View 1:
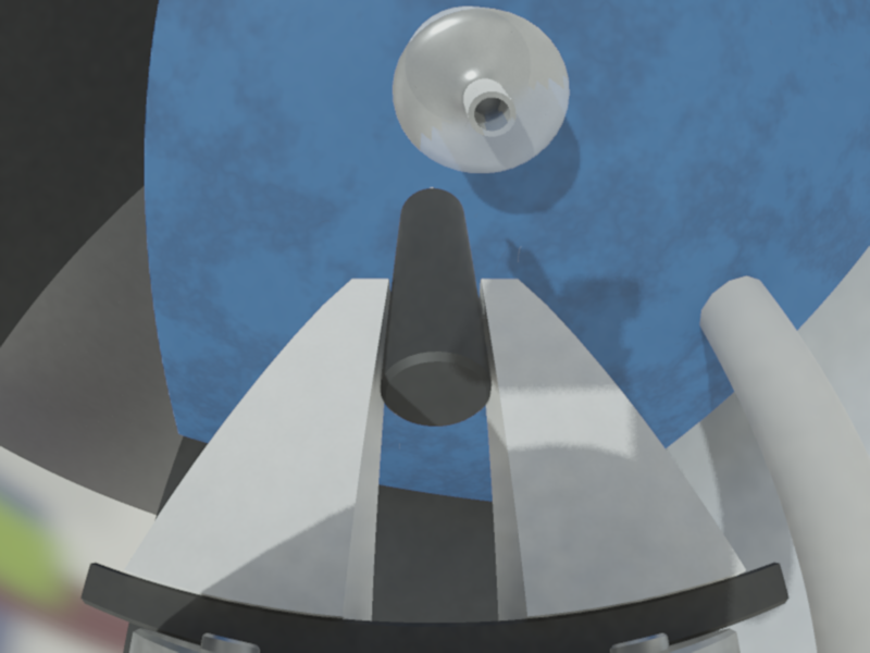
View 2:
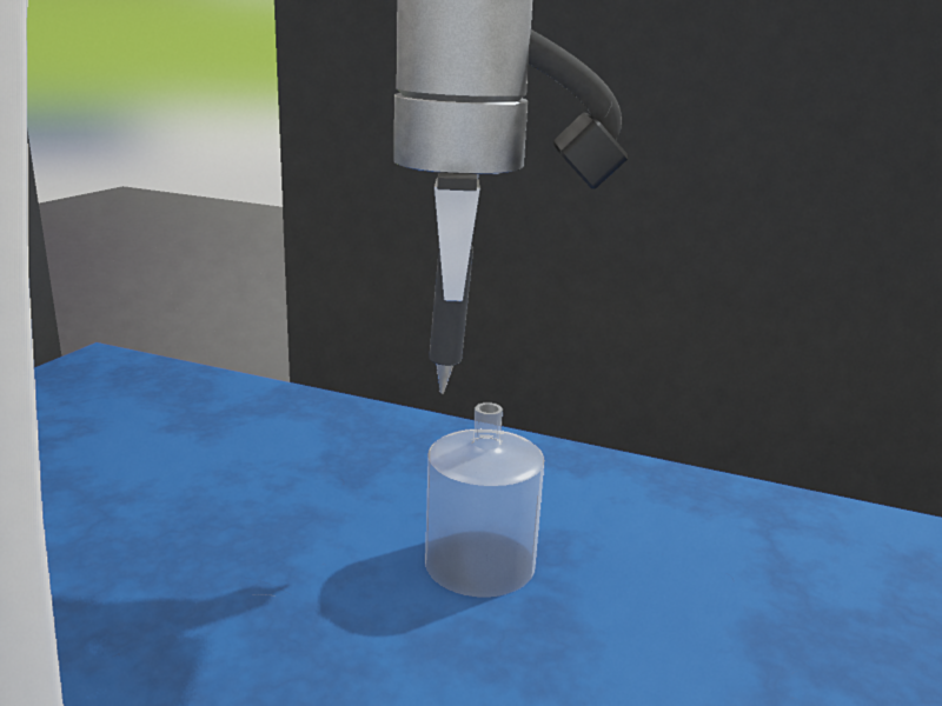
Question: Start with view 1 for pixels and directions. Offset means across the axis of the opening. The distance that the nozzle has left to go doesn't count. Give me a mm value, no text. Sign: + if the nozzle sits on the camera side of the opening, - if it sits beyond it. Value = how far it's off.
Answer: -22
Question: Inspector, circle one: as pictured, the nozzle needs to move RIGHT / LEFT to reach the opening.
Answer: Right
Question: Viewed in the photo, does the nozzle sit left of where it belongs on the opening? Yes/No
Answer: Yes
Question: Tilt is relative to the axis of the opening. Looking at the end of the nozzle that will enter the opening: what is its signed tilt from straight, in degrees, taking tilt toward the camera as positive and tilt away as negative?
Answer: -3°
